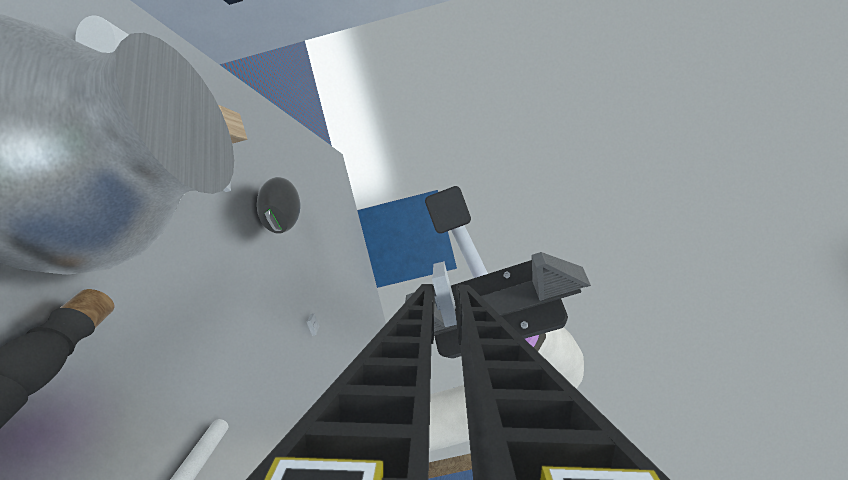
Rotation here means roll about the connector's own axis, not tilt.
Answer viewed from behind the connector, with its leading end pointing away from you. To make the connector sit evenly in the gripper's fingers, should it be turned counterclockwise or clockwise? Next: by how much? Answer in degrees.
15.2 degrees clockwise
